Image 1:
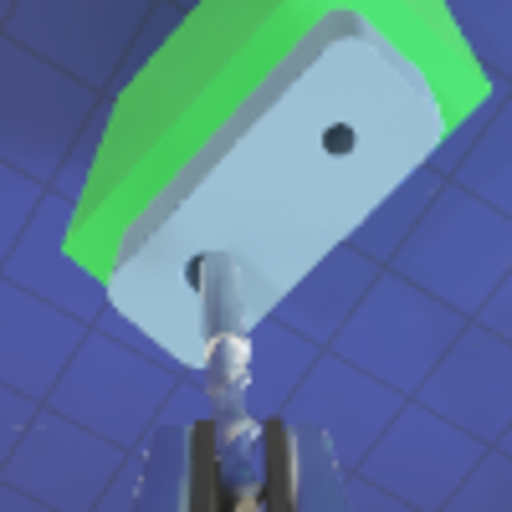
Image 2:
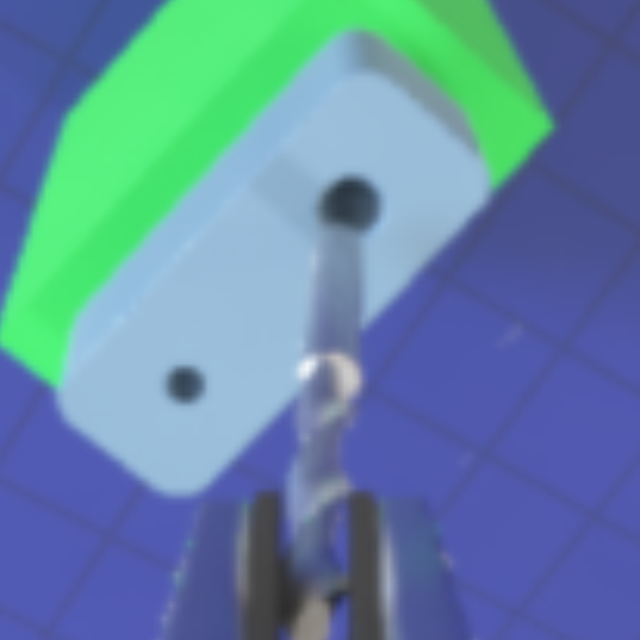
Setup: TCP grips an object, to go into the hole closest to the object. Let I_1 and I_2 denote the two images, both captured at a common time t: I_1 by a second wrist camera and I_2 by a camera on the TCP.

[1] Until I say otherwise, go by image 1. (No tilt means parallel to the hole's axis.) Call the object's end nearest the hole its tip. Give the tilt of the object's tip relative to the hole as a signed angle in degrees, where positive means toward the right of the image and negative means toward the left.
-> -4°

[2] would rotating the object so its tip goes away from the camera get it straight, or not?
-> no

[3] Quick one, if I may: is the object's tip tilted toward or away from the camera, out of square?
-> Away

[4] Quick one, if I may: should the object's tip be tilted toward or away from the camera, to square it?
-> Toward

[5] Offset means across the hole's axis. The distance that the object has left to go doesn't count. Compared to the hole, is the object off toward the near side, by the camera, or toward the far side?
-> Toward the near side, 3.1 mm.

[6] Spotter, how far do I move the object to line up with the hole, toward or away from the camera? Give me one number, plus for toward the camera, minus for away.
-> -3.1 mm

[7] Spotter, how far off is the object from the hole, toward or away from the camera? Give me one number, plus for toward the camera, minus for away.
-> +3.1 mm

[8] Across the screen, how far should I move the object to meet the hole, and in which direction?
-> 1.4 mm to the left

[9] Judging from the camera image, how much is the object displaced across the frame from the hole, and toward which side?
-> 1.4 mm toward the right
